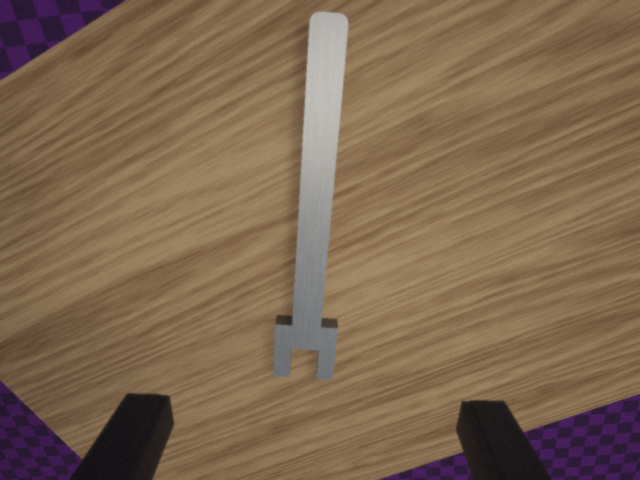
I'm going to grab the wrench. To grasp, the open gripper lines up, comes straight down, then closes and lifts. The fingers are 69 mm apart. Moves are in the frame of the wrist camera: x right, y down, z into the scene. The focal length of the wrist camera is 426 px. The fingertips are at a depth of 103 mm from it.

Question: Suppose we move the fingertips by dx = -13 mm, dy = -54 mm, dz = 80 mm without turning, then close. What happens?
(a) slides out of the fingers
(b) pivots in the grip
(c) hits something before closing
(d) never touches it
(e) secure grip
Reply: e

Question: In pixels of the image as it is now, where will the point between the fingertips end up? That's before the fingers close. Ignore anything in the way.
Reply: (287, 210)

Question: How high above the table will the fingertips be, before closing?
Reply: 4 mm

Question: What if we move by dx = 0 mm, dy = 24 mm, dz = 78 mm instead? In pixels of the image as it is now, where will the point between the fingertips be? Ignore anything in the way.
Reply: (317, 393)

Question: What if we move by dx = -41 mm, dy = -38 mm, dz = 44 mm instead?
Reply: (196, 249)

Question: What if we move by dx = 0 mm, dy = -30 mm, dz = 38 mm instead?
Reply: (316, 275)
